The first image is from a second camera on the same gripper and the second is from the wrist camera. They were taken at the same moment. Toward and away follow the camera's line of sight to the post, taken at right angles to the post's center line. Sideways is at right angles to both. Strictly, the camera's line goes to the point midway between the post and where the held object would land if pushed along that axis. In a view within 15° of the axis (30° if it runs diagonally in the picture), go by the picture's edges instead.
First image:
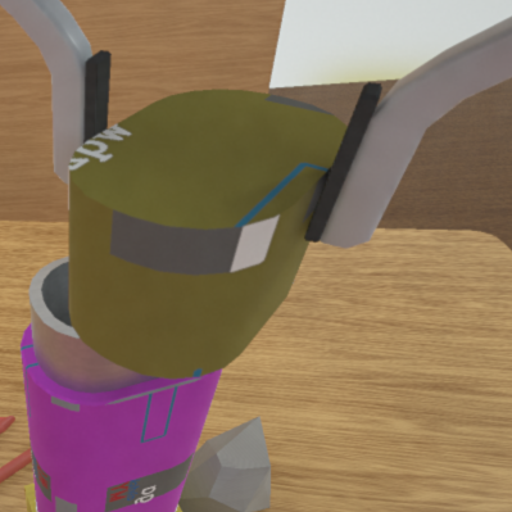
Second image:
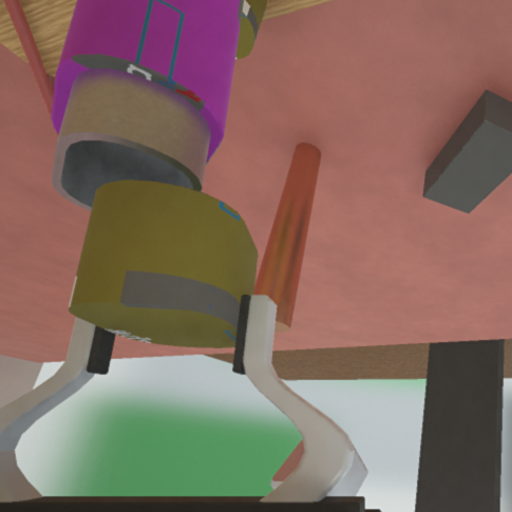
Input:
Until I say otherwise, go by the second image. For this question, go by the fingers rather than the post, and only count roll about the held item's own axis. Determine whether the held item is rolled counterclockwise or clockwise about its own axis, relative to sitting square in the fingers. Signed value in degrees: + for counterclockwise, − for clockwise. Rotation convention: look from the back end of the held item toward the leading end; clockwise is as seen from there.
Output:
-11.4
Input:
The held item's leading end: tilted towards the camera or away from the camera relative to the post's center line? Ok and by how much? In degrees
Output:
0.0 degrees
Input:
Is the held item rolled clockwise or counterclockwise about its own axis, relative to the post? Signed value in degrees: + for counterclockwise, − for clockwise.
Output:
32.1
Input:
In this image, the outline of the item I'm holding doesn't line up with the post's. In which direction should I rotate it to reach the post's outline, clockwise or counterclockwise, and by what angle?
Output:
Clockwise, 32.1°.
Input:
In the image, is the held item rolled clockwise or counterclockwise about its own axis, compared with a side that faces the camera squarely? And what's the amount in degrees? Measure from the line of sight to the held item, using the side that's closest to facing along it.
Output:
counterclockwise, 20.5 degrees
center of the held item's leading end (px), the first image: [182, 289]
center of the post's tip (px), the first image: [130, 283]
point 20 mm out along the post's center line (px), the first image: [139, 204]
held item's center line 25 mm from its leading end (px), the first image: [207, 168]
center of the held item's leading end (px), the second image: [188, 231]
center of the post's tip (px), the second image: [127, 187]
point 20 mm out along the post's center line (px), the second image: [113, 256]
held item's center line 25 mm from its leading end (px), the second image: [174, 316]
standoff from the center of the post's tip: 8.9 mm
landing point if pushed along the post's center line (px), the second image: [193, 203]
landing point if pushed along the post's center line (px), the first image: [175, 322]
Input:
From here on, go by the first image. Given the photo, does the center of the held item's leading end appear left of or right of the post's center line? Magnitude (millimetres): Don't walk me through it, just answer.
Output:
right, 11.0 mm
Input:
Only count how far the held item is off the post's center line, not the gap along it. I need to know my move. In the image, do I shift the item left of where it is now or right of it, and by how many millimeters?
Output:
Left of it, 11.0 mm
